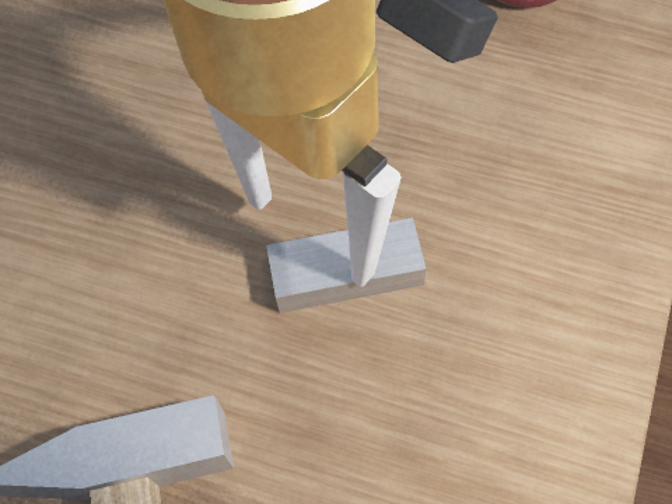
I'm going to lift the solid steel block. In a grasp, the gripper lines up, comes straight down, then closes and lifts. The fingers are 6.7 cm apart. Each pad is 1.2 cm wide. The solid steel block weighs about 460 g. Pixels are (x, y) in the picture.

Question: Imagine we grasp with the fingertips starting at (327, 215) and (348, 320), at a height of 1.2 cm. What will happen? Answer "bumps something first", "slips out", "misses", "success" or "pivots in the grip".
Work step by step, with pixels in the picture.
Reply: Way in: clear.
The fingers overlap it by 1.0 cm from their tips.
Width at the pads: 3.2 cm
Once gripped, the pads press on it head-on.
Weight: about 460 g
Center of mass: (346, 265), 0.5 cm horizontally from the middle of where it's gripped
The pads can hold that.
Answer: success
